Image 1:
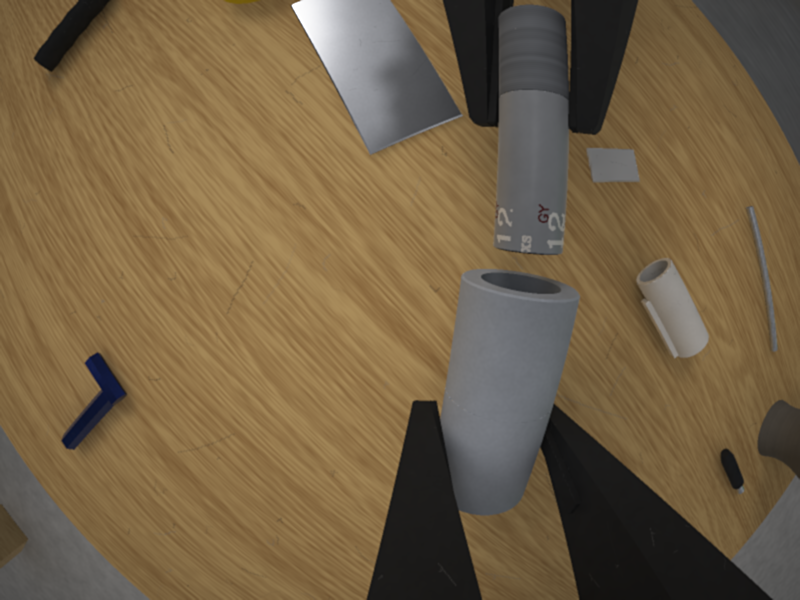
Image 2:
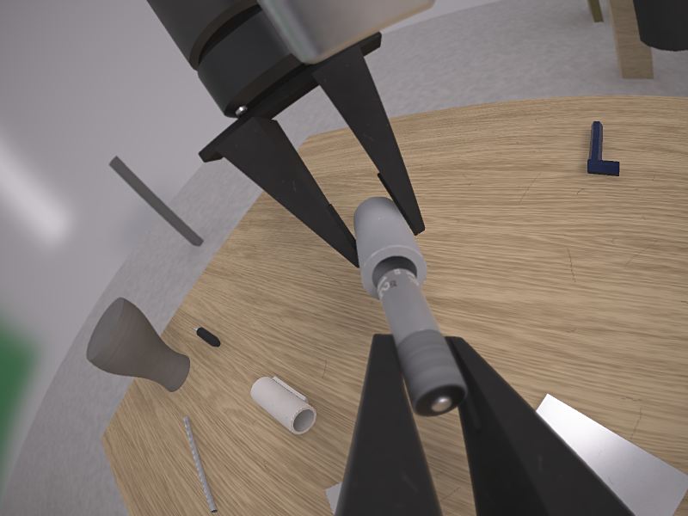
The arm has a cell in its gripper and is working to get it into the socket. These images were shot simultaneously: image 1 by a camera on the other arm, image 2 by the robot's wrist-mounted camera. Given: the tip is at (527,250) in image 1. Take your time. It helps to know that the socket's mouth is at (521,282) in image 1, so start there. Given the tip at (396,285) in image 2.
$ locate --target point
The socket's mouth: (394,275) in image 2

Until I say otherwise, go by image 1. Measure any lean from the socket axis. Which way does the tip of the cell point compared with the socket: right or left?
Right
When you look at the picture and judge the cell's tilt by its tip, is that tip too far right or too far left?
The tip is too far right.
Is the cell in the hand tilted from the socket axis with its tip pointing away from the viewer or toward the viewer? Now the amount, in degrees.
2° toward
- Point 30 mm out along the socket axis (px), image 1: (539,136)
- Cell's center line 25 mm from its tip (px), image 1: (533,127)
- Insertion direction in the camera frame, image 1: [-0.09, 0.96, 0.28]
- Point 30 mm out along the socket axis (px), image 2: (410,329)
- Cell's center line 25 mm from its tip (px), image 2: (415,333)
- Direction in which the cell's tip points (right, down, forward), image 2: [-0.09, -0.50, 0.86]
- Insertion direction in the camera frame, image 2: [-0.03, -0.49, 0.87]
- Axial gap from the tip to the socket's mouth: 7 mm
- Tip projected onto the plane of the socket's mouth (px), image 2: (393,275)
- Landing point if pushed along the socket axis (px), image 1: (522,283)
